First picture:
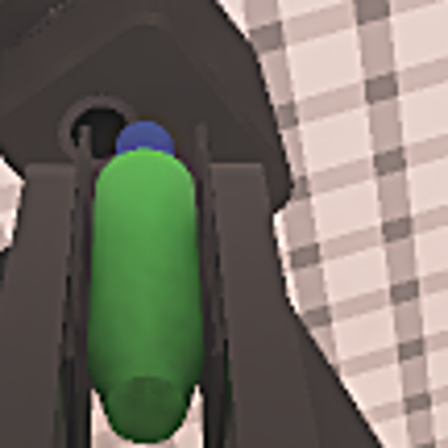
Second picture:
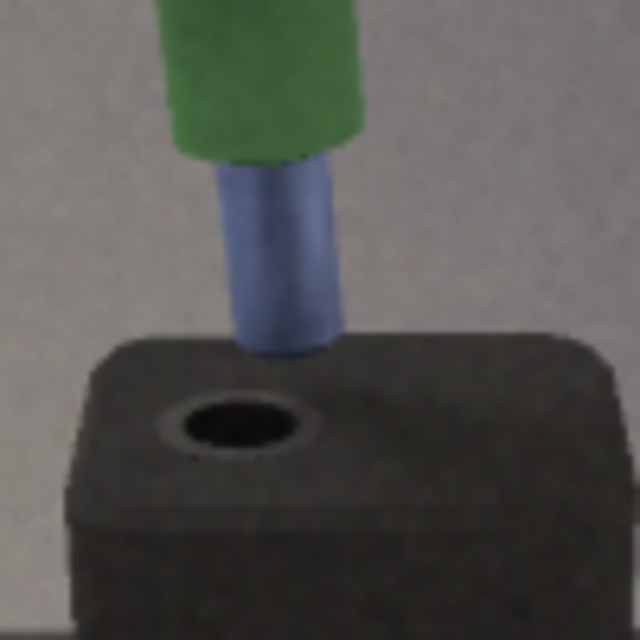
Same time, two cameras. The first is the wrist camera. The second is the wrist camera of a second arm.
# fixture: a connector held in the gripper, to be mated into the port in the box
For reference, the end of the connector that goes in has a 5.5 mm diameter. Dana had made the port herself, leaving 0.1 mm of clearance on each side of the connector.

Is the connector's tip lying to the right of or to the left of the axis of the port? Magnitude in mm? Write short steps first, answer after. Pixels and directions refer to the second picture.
Leading end at [290, 345], port at [240, 425]
Gap along the axis ≈ 2.7 mm
Pushed straight in, it lands at [291, 396]
Its miss has a component of 51.7 px right
Scale that way ≈ 20.29 px/mm
Offset = 51.7 / 20.29 = 2.5 mm
Answer: 2.5 mm right

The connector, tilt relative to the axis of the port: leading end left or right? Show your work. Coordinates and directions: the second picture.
Leading end at [290, 345]
10 mm back along its center line: [270, 150]
If it were straight, that would be at [287, 148]
The difference has a component of 16.7 px left
At about 21.13 px/mm, that's 16.7 / 21.13 = 0.8 mm
Its rear end leans asin(0.8 / 10) = 5° that way, so its leading end points right
Answer: Right

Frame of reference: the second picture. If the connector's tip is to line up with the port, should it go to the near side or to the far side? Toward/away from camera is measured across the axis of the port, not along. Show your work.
The second picture: leading end at [290, 345], port at [240, 425]
The first picture: leading end at [144, 143], port at [100, 132]
Let g be the gap along the axis, d the offset away from the second picture's camera, and s the offset to the right in the second picture
s ≈ 2.5 mm
In the second picture it looks 3.9 mm out along the axis: 0.91 g + 0.41 d = 3.9
In the first picture it looks 4.2 mm across the axis (right is positive): 0.82 d + 0.57 s = 4.2
Solving: g = 2.8 mm, d = 3.4 mm
Answer: Near side

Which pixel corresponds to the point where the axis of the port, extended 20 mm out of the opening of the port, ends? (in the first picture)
[109, 238]

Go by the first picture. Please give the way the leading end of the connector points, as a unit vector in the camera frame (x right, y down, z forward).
[0.00, -0.45, 0.89]

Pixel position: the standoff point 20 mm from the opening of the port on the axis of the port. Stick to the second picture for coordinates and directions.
[228, 16]

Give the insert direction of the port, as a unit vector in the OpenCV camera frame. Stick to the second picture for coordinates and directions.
[0.01, 0.86, 0.51]

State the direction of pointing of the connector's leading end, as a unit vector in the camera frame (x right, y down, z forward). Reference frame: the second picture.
[0.08, 0.85, 0.52]

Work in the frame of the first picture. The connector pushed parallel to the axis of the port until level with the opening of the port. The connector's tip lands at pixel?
[142, 130]

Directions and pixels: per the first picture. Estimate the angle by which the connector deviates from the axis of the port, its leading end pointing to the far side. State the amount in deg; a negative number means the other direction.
3
